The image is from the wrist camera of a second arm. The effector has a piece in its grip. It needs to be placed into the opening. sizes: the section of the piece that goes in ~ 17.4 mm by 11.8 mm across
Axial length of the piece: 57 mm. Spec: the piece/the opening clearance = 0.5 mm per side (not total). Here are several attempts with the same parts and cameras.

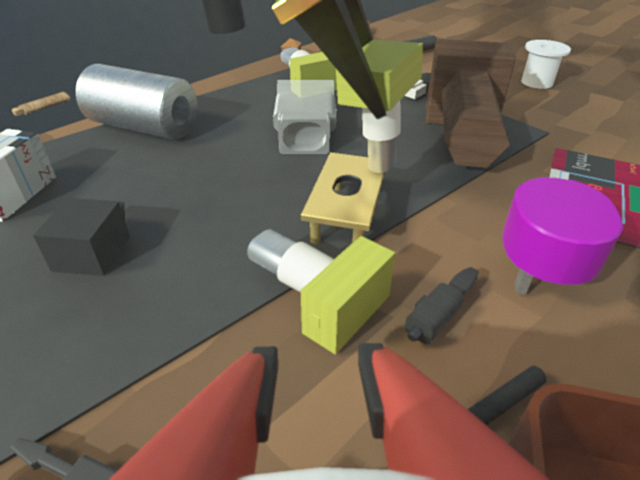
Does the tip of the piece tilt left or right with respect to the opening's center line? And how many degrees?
right, 6°
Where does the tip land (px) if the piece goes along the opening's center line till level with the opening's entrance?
(381, 167)
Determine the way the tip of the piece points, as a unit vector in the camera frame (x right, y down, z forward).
[0.10, 0.77, 0.63]

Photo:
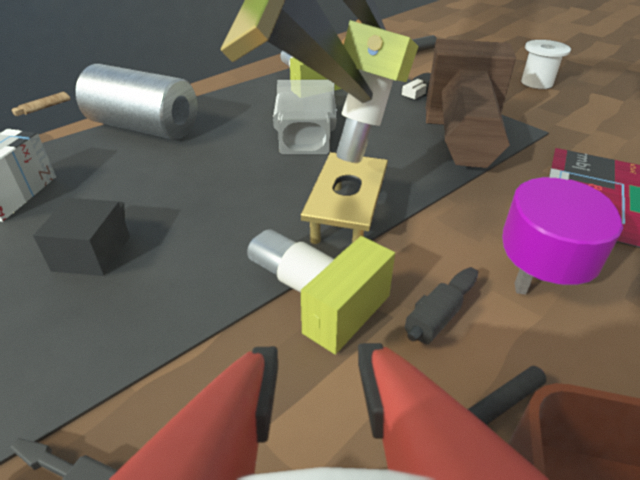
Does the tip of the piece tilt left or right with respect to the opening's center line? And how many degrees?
left, 14°
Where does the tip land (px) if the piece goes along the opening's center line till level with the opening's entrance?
(347, 185)
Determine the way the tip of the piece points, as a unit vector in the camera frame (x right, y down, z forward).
[-0.27, 0.89, 0.36]

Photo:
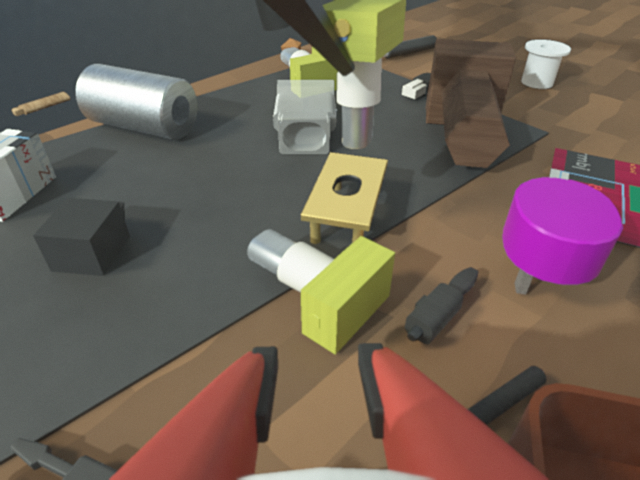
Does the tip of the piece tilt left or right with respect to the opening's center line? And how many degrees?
right, 2°
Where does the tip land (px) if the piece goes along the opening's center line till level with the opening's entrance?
(354, 191)
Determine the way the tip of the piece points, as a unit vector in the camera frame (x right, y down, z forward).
[0.02, 0.83, 0.56]

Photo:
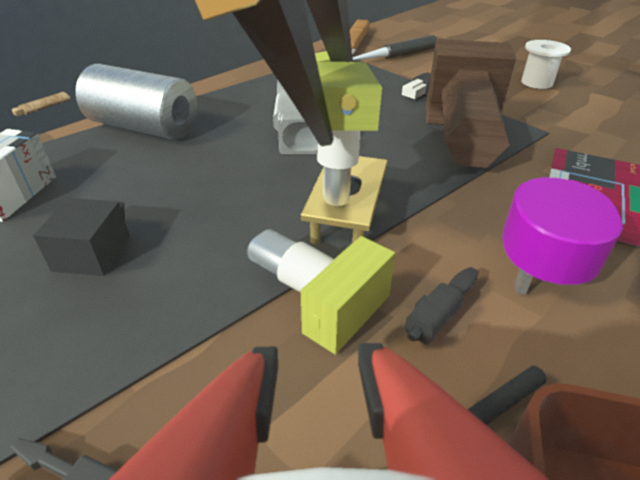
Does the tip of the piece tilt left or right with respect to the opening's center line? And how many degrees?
left, 1°
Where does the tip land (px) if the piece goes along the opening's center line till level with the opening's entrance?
(335, 202)
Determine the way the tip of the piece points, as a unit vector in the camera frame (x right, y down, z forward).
[-0.03, 0.83, 0.55]

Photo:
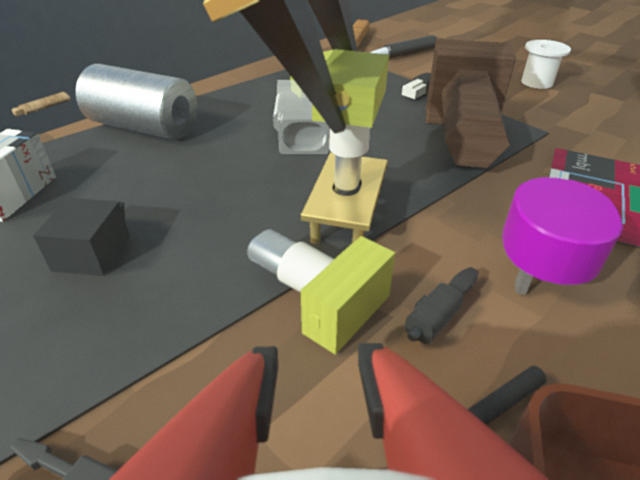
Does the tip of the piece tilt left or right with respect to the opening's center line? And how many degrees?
0°
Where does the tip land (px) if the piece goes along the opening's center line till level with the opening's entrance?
(347, 184)
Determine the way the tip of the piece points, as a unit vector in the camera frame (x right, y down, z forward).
[0.00, 0.77, 0.64]

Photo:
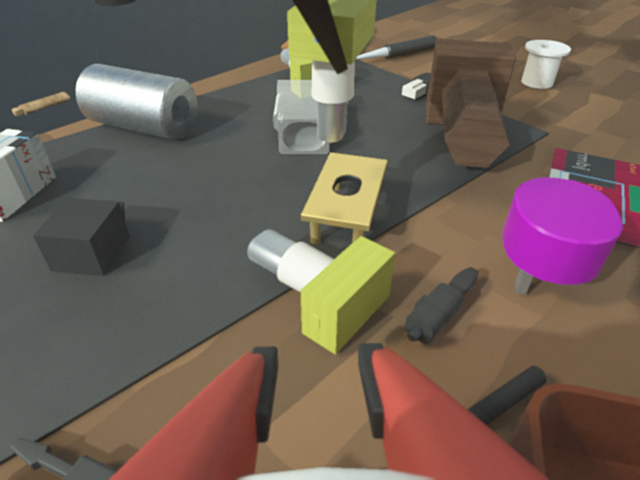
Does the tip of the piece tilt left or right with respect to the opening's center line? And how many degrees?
0°
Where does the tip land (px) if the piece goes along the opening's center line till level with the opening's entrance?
(330, 182)
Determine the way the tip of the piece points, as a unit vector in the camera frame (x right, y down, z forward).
[-0.01, 0.77, 0.64]
